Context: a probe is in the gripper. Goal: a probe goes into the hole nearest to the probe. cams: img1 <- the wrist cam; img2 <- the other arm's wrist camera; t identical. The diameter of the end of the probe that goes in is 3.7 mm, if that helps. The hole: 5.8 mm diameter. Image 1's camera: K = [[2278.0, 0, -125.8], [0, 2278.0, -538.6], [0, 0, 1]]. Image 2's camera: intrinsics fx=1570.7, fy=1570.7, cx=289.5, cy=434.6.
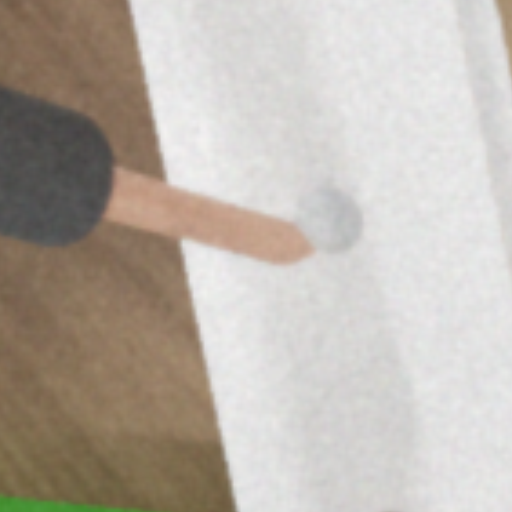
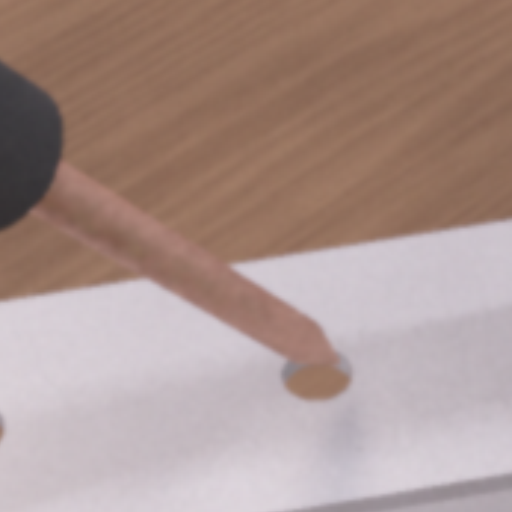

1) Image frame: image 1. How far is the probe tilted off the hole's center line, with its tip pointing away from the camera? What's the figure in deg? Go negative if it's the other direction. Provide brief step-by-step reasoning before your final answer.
Tip at (312, 251)
30 mm back along its center line: (132, 199)
If it were straight, that would be at (255, 428)
The difference has a component of 130.9 px nearer to the camera
At about 12.86 px/mm, that's 130.9 / 12.86 = 10.2 mm
Its rear end leans asin(10.2 / 30) = 20° that way, so its tip points further from the camera
Final answer: +20
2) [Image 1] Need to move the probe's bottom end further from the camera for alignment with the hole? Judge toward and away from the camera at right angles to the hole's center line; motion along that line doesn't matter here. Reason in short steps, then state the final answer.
Image 1: tip at (312, 251), hole at (328, 220)
Image 2: tip at (337, 362), hole at (317, 373)
Let g be the gap along the axis, d the offset away from image 1's camera, and s the offset to the right in image 1
s ≈ -0.4 mm
In image 1 it looks 2.9 mm out along the axis: 0.41 g + 0.91 d = 2.9
In image 2 it looks 0.8 mm out along the axis: 0.65 g - 0.27 d + 0.71 s = 0.8
Solving: g = 2.5 mm, d = 2.1 mm
Final answer: No
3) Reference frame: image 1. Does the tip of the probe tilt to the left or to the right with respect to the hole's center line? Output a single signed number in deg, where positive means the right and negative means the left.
+26
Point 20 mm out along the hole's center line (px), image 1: (295, 326)
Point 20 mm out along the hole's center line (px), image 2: (304, 191)
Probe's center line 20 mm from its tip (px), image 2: (197, 277)
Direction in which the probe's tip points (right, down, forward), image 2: [0.51, 0.25, 0.82]
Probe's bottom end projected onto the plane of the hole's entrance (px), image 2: (338, 383)
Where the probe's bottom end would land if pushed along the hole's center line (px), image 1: (316, 239)
